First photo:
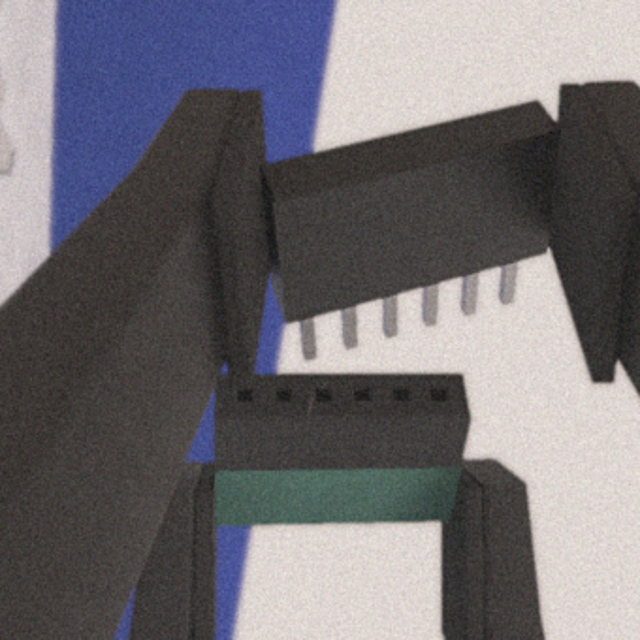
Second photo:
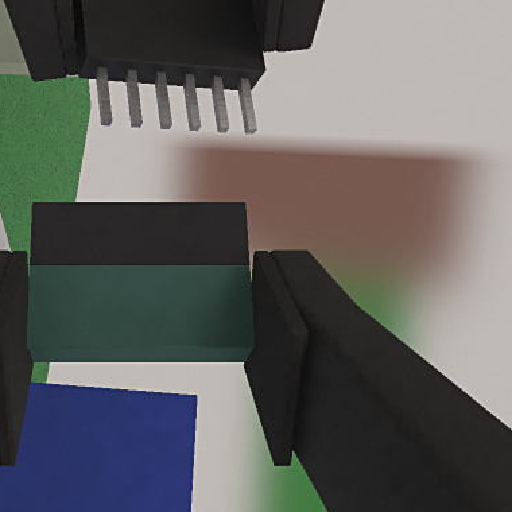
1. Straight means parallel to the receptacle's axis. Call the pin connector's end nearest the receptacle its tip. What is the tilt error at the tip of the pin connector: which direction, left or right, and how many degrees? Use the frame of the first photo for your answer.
Right, 5°

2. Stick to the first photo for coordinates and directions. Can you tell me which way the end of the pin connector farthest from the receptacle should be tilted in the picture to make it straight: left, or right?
Right

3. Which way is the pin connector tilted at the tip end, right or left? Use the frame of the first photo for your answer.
Right

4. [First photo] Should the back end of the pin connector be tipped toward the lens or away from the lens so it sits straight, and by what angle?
Away from the lens, 4°

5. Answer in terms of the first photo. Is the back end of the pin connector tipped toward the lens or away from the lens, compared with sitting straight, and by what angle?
Toward the lens, 4°

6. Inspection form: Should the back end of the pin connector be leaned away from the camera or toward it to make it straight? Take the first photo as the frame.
The back end should be leaned 4° away from the camera.

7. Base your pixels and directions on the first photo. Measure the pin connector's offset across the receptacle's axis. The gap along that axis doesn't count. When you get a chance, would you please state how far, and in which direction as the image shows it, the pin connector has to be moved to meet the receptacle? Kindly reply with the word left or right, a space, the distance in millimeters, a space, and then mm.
left 7.4 mm

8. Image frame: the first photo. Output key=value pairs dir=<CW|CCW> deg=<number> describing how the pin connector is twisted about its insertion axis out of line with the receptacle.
dir=CCW deg=15

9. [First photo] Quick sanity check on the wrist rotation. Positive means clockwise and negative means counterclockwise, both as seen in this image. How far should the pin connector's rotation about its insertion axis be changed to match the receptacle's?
15°

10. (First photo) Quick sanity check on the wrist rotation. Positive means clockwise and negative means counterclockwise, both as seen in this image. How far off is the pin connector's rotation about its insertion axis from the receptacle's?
-15°

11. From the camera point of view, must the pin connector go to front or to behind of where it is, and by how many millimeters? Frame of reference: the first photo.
To behind, 0.6 mm

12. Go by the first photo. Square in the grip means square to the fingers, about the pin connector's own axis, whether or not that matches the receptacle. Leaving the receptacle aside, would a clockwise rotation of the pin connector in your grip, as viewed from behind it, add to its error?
No
